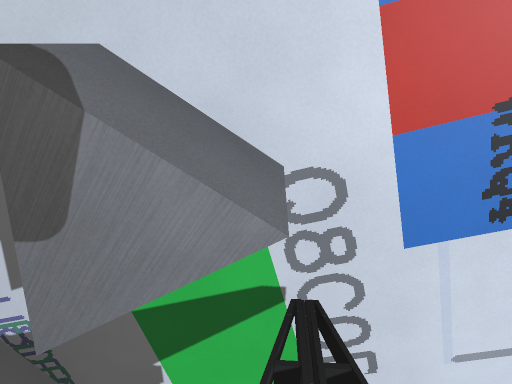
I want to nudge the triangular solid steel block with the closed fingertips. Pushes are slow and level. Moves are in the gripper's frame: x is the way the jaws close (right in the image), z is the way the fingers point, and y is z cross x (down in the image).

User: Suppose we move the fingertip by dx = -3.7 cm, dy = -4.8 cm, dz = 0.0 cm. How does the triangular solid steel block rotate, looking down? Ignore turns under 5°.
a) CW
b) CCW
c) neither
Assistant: b

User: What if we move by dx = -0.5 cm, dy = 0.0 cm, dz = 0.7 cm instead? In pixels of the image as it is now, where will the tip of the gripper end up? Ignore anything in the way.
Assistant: [287, 293]
